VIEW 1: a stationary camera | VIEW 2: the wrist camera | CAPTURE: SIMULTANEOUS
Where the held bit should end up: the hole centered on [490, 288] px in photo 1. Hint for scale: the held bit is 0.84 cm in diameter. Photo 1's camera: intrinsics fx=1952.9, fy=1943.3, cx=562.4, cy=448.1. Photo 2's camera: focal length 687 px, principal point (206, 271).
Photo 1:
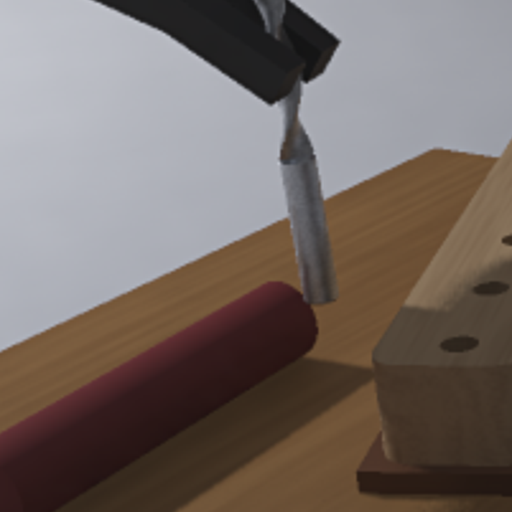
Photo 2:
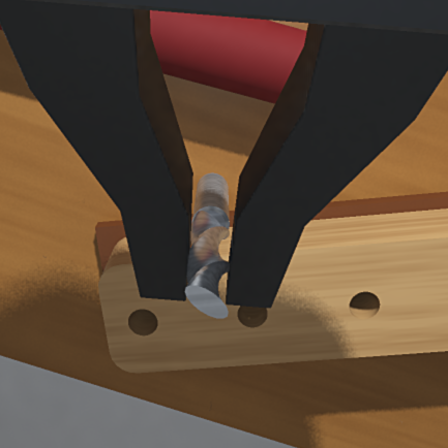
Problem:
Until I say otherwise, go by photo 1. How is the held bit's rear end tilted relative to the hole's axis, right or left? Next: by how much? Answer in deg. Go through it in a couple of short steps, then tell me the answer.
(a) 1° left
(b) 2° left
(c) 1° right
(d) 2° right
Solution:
Leading end at (322, 300)
50 mm back along its center line: (286, 93)
If it were straight, that would be at (292, 93)
The difference has a component of 7.0 px left
At about 4.5 px/mm, that's 7.0 / 4.5 = 1.6 mm
Its rear end leans asin(1.6 / 50) = 2° that way, so its leading end points right
=> b

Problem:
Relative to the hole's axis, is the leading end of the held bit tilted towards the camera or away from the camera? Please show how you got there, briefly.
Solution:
If it were straight, the held bit would be seen about 69° from end-on
It's seen about 70° from end-on
Its rear end leans 70 - 69 = 1° away from the camera, so its leading end points towards the camera
=> towards
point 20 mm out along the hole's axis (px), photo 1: (482, 208)
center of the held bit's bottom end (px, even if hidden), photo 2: (212, 187)
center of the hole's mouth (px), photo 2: (252, 314)
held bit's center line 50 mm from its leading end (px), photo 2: (209, 246)
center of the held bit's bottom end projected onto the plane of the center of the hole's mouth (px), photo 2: (212, 187)
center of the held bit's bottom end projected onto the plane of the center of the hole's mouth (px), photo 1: (322, 301)

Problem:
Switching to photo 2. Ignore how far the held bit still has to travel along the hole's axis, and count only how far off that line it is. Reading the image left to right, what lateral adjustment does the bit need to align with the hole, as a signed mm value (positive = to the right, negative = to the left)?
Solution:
+11.0 mm

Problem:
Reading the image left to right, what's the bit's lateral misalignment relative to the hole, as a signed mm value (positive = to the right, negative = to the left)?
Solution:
-11.0 mm

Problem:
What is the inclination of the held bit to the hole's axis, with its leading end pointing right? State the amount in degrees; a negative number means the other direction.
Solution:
-1

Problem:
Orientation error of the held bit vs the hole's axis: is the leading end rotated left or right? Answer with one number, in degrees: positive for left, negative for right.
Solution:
1
